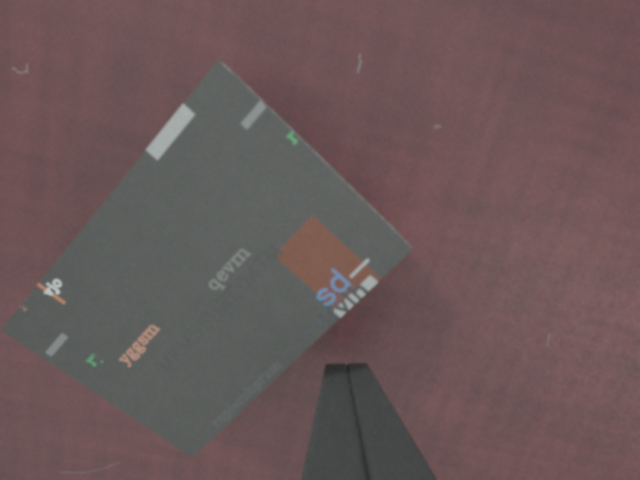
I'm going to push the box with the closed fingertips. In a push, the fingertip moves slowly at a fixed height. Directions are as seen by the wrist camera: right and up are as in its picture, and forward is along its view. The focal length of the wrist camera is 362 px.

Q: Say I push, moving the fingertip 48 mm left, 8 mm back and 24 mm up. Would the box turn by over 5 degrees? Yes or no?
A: Yes

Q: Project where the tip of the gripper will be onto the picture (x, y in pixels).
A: (166, 293)
